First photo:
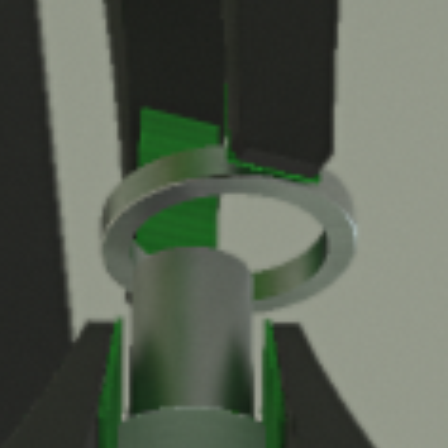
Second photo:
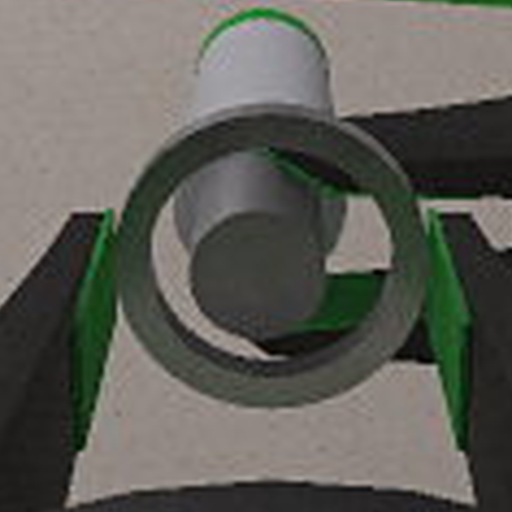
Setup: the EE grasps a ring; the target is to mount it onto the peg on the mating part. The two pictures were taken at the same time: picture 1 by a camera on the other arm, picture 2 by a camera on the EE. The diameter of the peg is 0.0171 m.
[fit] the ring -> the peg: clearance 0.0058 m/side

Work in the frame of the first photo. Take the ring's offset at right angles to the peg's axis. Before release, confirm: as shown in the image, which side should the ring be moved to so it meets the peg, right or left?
Left
